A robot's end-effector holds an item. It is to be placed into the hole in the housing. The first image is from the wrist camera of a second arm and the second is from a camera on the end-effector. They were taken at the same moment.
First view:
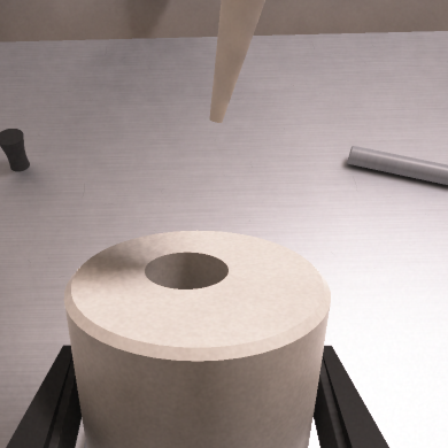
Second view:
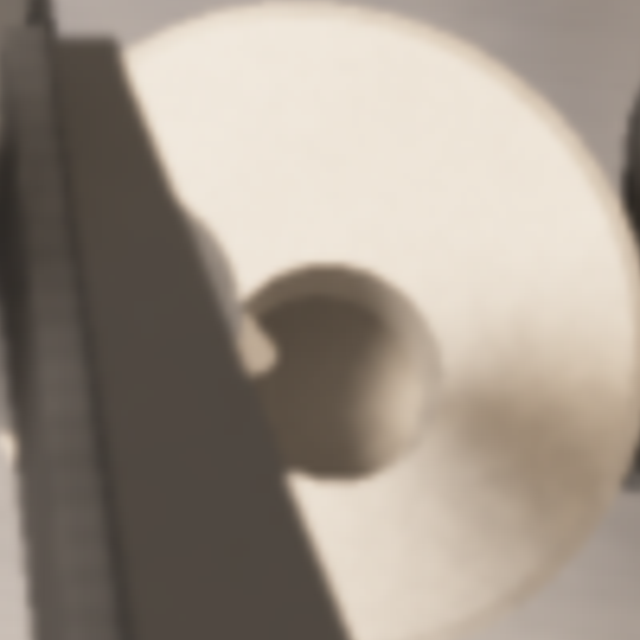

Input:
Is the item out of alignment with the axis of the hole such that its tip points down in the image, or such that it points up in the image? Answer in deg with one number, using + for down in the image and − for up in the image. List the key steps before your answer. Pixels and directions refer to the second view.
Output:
Tip at (258, 354)
10 mm back along its center line: (219, 343)
If it were straight, that would be at (257, 345)
The difference has a component of 2.3 px up in the image
At about 17.84 px/mm, that's 2.3 / 17.84 = 0.1 mm
Its back end leans asin(0.1 / 10) = 1° that way, so its tip points down in the image
=> +1
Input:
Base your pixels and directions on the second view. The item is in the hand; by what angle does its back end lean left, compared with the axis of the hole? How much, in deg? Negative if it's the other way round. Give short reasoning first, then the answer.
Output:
Tip at (258, 354)
10 mm back along its center line: (219, 343)
If it were straight, that would be at (257, 345)
The difference has a component of 38.4 px left
At about 17.86 px/mm, that's 38.4 / 17.86 = 2.2 mm
Its back end leans asin(2.2 / 10) = 13° that way, so its tip points right
=> +13
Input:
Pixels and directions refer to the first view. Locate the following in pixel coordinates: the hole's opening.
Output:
(186, 269)
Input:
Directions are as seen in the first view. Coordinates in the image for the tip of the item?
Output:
(215, 121)
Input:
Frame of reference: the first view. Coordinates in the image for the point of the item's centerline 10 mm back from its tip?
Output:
(231, 49)
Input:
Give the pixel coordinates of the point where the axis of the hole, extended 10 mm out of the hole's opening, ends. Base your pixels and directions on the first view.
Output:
(185, 215)
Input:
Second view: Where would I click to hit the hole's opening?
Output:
(330, 371)
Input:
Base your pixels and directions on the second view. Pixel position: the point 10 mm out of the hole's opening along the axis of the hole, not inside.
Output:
(334, 364)
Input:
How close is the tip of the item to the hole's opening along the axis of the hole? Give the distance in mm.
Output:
24.9 mm
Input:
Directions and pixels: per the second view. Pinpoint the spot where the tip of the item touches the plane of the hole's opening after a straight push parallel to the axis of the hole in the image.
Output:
(258, 373)
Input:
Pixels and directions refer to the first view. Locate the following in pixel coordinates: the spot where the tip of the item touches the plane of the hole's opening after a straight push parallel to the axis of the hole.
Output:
(213, 267)
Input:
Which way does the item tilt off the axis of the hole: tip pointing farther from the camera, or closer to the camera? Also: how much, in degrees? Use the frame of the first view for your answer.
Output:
2° closer
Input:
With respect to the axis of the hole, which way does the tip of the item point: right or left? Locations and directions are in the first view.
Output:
left
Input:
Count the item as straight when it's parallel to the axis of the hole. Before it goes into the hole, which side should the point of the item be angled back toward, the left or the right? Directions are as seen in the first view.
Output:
It should be angled back toward the right.
